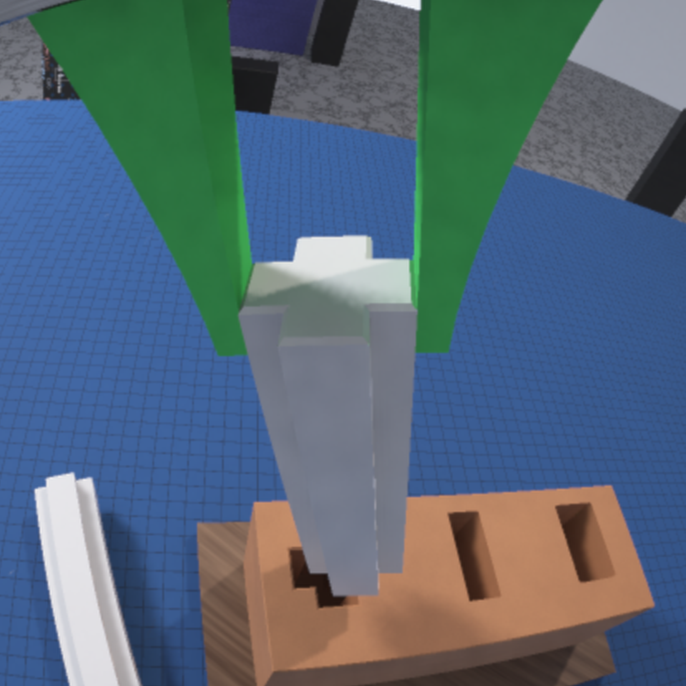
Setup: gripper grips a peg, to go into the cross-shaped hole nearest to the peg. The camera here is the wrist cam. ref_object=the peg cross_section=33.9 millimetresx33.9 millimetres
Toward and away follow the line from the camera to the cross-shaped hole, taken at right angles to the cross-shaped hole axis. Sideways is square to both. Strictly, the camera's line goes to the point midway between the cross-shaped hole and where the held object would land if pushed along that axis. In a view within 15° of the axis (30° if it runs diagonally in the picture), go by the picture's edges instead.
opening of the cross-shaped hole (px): (333, 566)
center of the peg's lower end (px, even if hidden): (356, 554)
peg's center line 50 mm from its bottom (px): (348, 485)
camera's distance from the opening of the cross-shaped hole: 23.7 cm
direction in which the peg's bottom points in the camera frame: [-0.01, 0.61, 0.79]
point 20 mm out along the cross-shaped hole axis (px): (343, 548)
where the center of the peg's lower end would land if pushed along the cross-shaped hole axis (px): (342, 576)
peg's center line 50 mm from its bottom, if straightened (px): (396, 494)
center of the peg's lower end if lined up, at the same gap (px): (346, 543)

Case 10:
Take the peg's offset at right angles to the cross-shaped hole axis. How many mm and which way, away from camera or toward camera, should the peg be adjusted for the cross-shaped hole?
2 mm away from the camera.

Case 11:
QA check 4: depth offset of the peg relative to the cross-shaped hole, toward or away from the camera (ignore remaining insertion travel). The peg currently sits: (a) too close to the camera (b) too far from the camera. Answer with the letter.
a

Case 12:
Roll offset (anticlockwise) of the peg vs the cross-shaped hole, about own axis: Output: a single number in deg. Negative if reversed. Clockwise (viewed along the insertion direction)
-11

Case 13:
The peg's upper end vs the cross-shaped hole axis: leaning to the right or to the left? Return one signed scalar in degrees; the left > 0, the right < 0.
16

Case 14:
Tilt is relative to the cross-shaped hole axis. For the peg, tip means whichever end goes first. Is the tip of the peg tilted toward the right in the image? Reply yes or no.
yes
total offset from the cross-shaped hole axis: 6 mm
